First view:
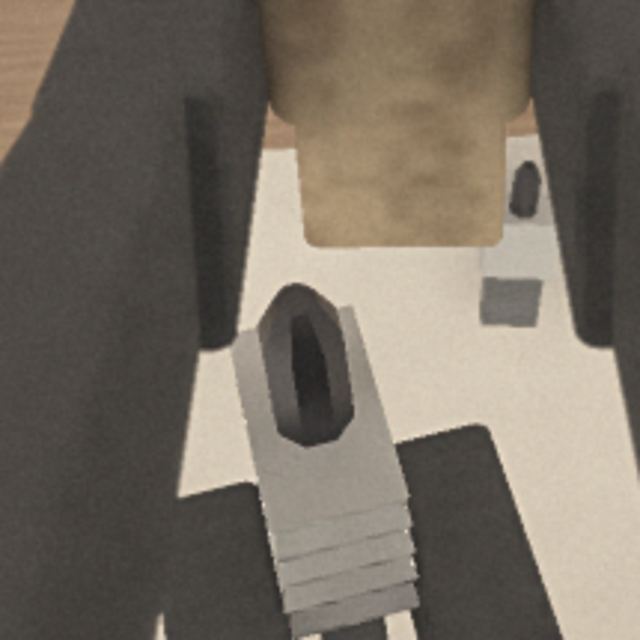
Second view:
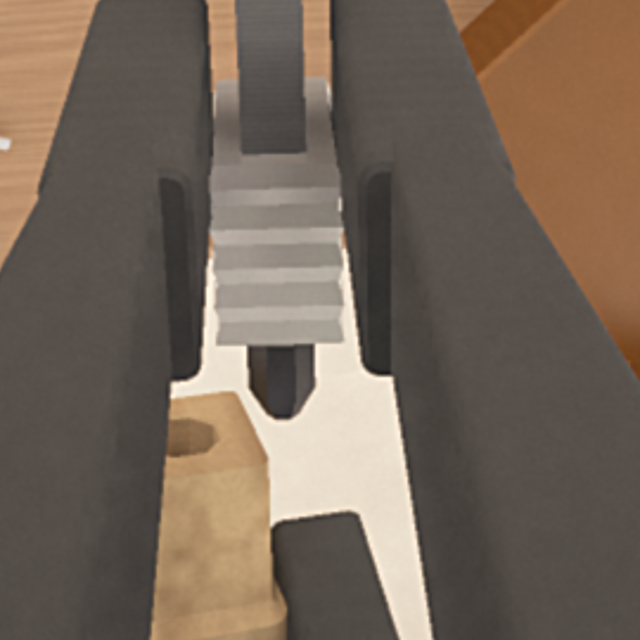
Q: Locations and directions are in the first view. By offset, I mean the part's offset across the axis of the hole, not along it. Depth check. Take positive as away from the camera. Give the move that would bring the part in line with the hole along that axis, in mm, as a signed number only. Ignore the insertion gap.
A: +7.5
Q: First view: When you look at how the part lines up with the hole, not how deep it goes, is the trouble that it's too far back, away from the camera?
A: No
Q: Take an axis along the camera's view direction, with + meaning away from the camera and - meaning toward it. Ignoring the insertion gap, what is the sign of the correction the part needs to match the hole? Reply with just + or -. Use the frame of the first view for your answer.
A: +
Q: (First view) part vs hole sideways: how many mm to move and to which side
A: 8.9 mm, right
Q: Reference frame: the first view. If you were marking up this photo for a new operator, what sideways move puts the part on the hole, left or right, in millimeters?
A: Right, 8.9 mm
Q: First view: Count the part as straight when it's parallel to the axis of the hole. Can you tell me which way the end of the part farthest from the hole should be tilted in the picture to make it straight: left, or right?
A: Left
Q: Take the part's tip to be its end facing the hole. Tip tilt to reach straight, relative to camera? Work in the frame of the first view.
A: 7.3° toward the camera.
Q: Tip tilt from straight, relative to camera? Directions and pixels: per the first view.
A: 7.3° away from the camera.
